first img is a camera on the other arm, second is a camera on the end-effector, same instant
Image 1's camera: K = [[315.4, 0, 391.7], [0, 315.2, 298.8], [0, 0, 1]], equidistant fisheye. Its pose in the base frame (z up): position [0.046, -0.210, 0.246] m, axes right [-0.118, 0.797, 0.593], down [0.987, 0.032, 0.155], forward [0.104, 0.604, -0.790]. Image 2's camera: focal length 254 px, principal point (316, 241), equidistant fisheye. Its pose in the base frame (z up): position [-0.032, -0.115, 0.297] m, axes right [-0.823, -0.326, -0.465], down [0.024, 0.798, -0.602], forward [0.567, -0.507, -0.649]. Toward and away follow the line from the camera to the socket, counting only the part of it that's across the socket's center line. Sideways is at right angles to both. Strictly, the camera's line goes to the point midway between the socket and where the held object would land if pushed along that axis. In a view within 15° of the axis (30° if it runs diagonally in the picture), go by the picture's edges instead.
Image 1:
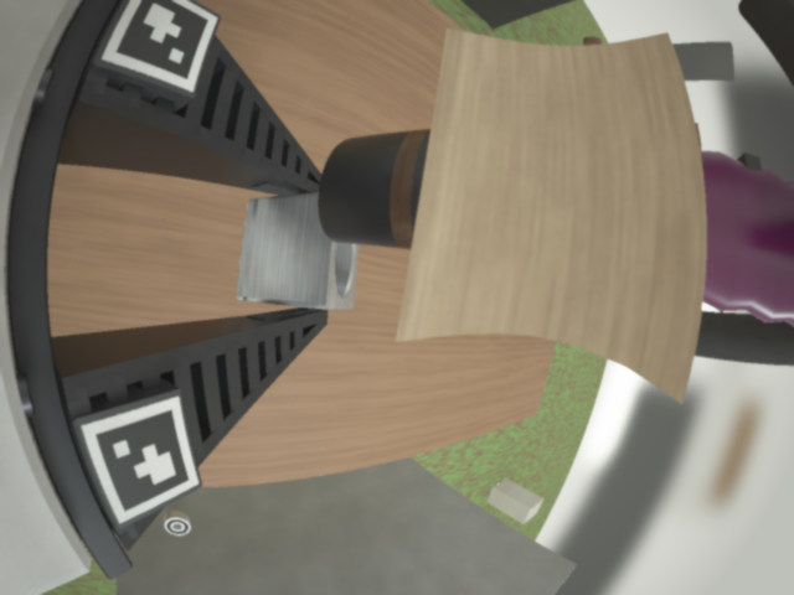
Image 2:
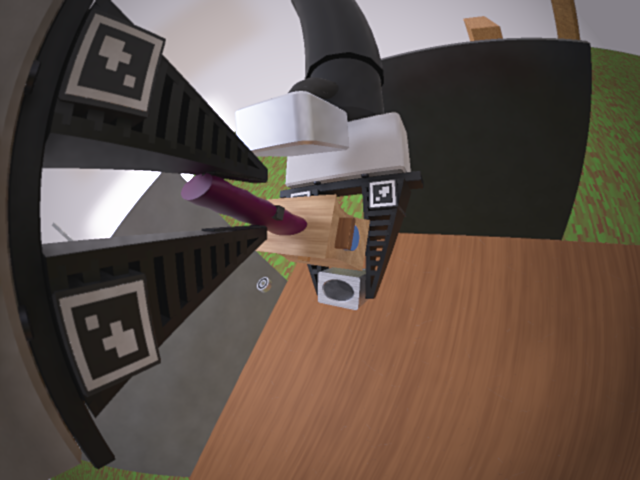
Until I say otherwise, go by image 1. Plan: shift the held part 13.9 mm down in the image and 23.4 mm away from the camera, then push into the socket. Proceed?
Not yet. Swing the held part's rear end 19 degrees away from the camera, pivoting on its tip. Then make that move, and push it straight in.
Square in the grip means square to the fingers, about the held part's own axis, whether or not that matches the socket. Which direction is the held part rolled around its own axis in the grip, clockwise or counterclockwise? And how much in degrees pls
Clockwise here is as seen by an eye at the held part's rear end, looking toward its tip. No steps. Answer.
Counterclockwise, 1 degree
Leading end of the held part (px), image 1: (341, 189)
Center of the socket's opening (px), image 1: (346, 255)
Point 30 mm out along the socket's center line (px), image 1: (465, 261)
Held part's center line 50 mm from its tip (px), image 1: (662, 212)
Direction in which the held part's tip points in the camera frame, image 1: [-0.86, -0.17, 0.48]
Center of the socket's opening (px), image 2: (337, 290)
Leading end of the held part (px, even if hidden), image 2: (346, 251)
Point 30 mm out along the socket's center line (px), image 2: (312, 305)
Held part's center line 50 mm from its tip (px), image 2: (287, 225)
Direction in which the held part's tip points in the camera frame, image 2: [0.57, 0.23, 0.79]
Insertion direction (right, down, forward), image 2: [0.51, -0.08, 0.86]
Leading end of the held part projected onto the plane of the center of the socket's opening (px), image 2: (351, 249)
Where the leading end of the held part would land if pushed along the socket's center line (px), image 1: (304, 190)
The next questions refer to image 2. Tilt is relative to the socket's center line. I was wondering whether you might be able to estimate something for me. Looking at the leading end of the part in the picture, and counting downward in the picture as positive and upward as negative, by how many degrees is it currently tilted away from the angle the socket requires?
+18°
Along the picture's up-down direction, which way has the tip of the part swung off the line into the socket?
Downward
